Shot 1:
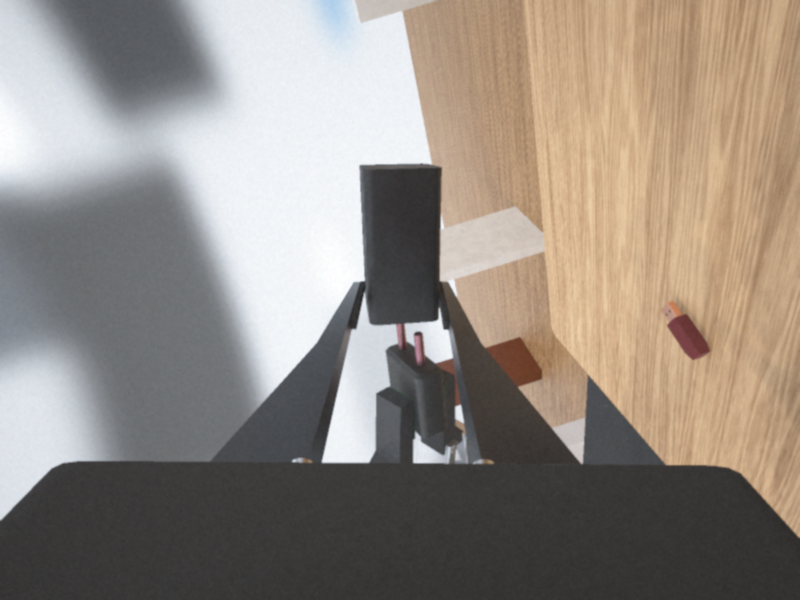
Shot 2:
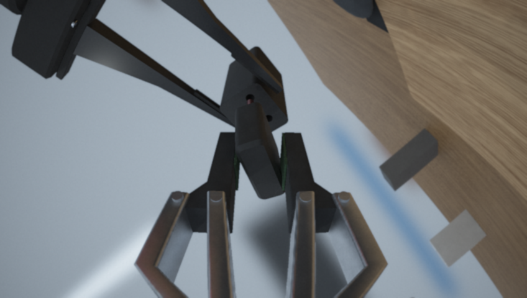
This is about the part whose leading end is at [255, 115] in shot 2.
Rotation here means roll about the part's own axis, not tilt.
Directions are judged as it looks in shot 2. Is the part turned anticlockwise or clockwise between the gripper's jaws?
Anticlockwise
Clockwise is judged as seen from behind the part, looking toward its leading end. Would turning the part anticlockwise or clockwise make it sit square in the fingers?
Clockwise
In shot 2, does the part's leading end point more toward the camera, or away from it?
Away
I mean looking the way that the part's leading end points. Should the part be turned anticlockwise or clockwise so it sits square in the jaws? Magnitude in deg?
Clockwise, 18.8°
